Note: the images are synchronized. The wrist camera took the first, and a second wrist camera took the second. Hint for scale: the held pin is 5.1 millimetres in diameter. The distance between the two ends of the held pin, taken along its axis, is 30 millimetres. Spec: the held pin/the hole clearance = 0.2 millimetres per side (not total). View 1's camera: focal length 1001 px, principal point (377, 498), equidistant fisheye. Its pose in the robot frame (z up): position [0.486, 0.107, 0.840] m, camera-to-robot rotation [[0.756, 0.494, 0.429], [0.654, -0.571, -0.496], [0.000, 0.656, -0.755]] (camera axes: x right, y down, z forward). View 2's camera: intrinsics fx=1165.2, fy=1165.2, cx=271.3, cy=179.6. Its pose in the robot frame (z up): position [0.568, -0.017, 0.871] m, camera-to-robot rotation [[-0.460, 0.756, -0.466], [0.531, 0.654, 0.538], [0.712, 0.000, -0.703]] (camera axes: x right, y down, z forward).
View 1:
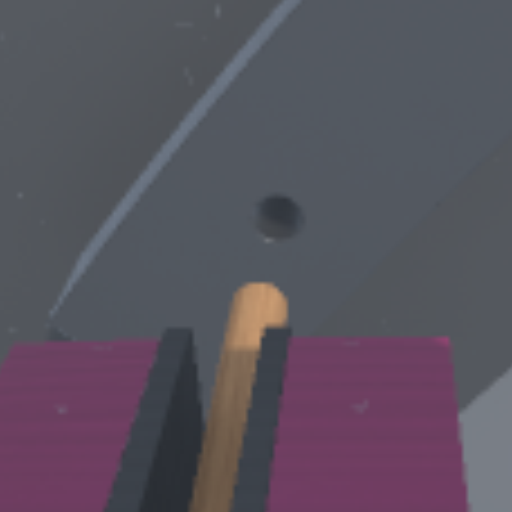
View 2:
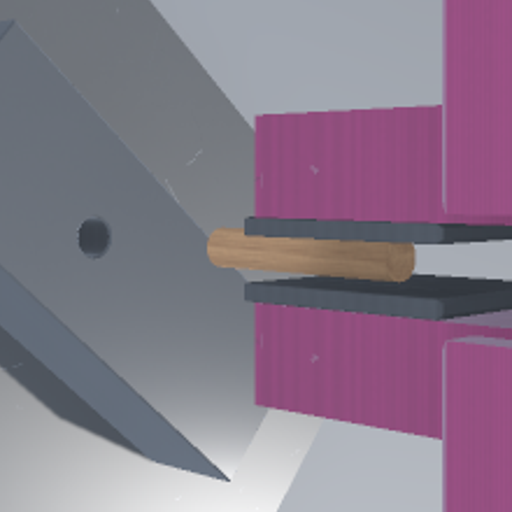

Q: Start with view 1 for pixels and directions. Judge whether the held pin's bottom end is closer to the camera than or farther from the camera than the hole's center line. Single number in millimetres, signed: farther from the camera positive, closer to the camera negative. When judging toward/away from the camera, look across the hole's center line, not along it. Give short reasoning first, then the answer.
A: View 1: tip at (259, 306), hole at (277, 219)
View 2: tip at (222, 247), hole at (94, 237)
Let g be the gap along the axis, d the offset away from view 1's camera, and s the offset to the right in view 1
s ≈ 0.0 mm
In view 1 it looks 8.1 mm out along the axis: 0.43 g + 0.9 d = 8.1
In view 2 it looks 16.2 mm out along the axis: 0.6 g - 0.79 d - 0.12 s = 16.2
Solving: g = 23.8 mm, d = -2.4 mm
Final answer: -2.4
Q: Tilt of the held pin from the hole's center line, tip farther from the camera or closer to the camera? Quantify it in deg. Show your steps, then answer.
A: If it were straight, the held pin would be seen about 31° from end-on
It's seen about 33° from end-on
Its rear end leans 33 - 31 = 2° farther from the camera, so its tip points closer to the camera
Final answer: 2° closer
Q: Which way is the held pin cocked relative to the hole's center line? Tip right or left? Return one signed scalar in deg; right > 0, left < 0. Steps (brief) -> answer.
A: Tip at (259, 306)
20 mm back along its center line: (235, 451)
If it were straight, that would be at (234, 441)
The difference has a component of 2.9 px right
At about 13.32 px/mm, that's 2.9 / 13.32 = 0.2 mm
Its rear end leans asin(0.2 / 20) = 1° that way, so its tip points left
Final answer: -1
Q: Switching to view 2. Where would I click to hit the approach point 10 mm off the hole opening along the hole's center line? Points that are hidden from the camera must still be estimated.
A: (139, 239)
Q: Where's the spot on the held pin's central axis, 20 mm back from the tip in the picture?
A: (334, 254)
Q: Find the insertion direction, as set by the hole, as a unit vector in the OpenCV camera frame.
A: [-0.71, 0.00, 0.70]
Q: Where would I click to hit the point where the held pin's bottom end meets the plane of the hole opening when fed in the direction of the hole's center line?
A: (108, 240)
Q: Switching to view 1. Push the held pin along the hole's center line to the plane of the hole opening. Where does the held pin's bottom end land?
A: (281, 200)
